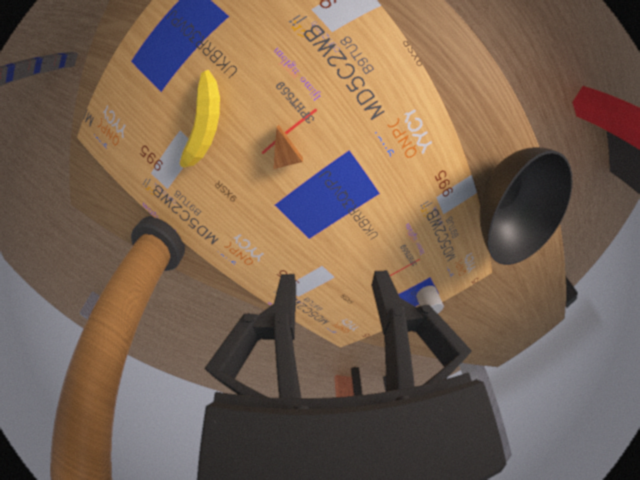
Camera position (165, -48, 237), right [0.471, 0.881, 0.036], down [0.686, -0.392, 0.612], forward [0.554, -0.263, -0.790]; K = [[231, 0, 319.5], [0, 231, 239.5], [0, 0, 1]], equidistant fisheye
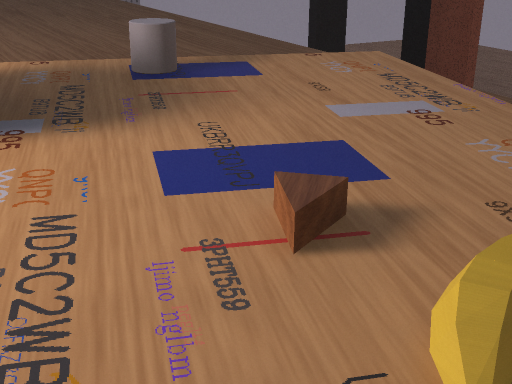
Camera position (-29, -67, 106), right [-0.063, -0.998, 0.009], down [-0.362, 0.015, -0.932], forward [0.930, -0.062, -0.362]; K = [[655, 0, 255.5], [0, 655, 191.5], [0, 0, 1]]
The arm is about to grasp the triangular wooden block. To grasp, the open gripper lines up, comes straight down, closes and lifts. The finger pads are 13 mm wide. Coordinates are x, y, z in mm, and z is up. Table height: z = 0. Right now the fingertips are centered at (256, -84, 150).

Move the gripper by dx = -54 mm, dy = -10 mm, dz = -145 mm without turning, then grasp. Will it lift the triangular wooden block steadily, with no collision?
Yes

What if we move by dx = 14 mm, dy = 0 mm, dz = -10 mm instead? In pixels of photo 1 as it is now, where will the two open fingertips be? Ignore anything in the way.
(308, 281) and (376, 278)

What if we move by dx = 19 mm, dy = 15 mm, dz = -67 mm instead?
(328, 227) and (380, 226)
